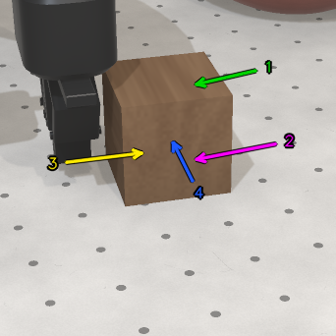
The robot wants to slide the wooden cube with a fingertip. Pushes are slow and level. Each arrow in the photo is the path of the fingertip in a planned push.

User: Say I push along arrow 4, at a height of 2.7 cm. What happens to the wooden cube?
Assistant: It slides along with almost no turn.
